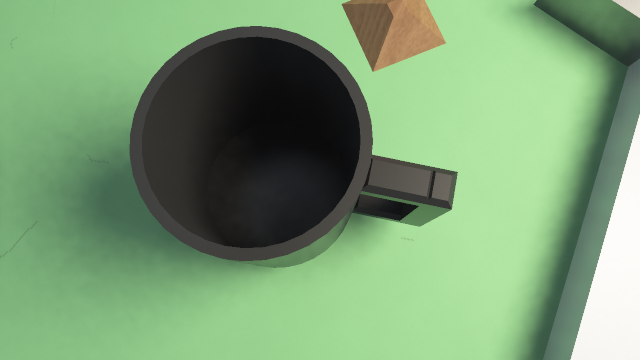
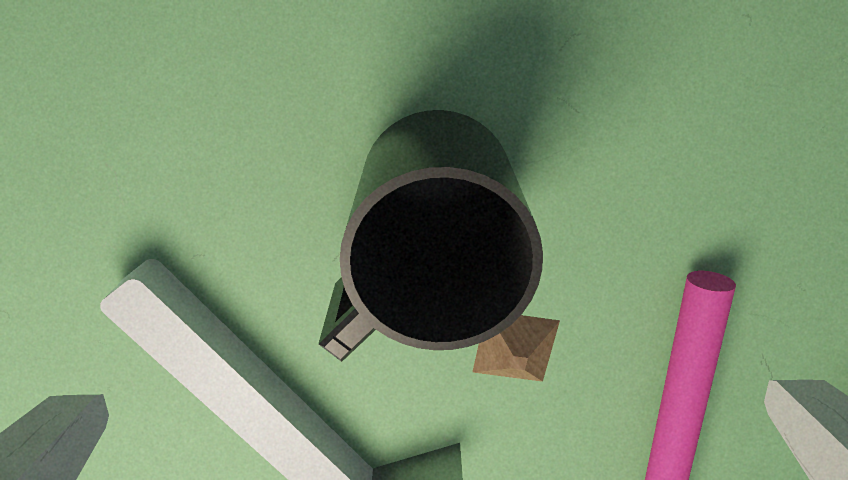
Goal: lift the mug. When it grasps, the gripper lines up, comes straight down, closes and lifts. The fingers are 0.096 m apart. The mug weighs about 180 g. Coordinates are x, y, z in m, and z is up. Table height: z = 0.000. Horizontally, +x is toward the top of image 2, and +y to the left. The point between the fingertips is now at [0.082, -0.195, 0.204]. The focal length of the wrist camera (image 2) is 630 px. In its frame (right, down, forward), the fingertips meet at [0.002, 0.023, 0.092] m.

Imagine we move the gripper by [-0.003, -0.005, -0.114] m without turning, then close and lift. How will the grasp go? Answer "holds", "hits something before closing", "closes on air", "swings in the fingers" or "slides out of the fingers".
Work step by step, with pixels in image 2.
Open fingertips: [292, 179] and [600, 172]
Their height above the table: 0.090 m
Way in: clear.
Between the pads: nothing. They close 0.005 m short of it.
Answer: closes on air

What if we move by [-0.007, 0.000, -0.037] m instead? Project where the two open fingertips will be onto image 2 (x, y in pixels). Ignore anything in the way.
[197, 315] and [667, 304]
